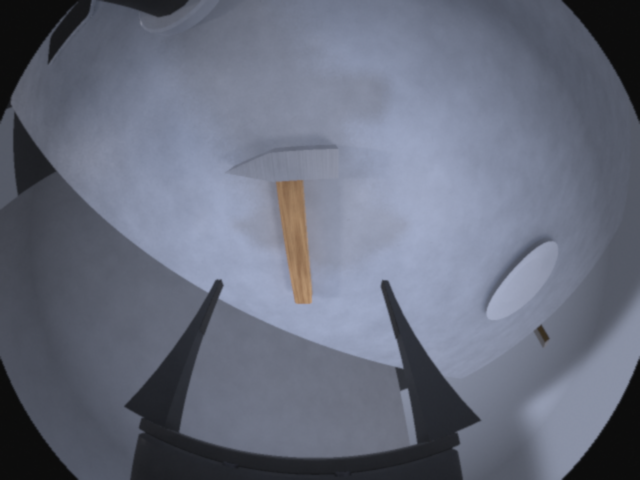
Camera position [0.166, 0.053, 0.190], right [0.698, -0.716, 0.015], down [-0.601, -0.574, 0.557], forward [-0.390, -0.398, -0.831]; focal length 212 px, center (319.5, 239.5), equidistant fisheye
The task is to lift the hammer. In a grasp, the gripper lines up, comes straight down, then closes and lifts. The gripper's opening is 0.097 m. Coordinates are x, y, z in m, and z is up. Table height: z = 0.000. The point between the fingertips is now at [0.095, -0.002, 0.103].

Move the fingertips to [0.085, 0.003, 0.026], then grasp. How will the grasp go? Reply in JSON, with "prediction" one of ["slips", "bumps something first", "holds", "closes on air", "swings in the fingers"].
{"prediction": "closes on air"}

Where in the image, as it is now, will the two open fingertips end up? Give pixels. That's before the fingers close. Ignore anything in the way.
[241, 225] and [347, 224]

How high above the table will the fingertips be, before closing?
0.026 m
